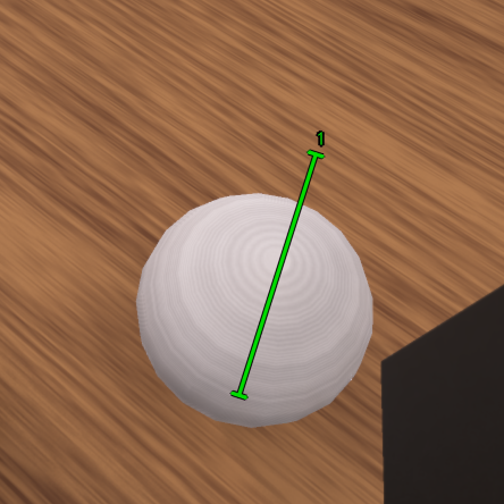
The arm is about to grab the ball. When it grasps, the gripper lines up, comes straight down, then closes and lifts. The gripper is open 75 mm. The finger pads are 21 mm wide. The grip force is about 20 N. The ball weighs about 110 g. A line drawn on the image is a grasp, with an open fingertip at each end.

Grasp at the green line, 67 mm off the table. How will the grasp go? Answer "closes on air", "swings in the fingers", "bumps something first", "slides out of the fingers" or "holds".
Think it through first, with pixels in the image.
Open fingertips: (239, 395) and (315, 154)
Way in: clear.
The fingers overlap it by 4 mm from their tips.
They meet a corner or a slope.
That's too steep for friction to hold.
Answer: slides out of the fingers
